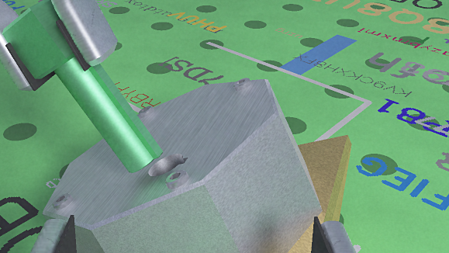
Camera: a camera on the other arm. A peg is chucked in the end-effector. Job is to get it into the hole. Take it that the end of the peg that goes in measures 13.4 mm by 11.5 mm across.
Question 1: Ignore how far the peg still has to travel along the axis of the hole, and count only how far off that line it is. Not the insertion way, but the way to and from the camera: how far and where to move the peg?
2 mm closer to the camera
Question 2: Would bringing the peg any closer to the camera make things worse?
No
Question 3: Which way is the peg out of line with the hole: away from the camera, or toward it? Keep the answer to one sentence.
It is out of line away from the camera.
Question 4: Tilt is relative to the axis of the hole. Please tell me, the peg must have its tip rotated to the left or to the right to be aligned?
To the left.
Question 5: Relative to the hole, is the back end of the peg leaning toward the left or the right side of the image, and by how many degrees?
Toward the left side, 7 degrees
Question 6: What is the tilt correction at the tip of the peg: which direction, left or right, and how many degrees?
Left, 7°
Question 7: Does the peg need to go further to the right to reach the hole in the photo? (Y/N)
Y
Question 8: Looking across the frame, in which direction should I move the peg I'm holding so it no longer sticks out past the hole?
To the right.
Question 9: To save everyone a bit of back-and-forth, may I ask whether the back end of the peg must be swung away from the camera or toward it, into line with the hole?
Toward
